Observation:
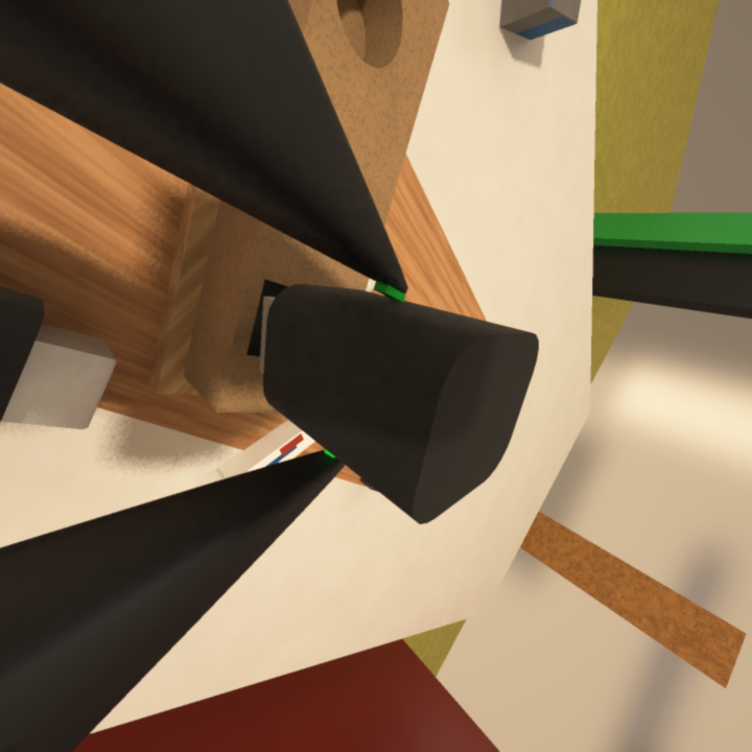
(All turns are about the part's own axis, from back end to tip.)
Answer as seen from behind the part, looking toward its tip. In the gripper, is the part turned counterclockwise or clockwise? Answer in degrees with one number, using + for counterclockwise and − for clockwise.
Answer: 11
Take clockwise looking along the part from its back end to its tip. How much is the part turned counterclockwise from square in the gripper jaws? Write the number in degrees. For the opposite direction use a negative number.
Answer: 11
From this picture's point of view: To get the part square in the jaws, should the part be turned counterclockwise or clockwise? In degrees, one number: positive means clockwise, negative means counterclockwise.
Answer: 11
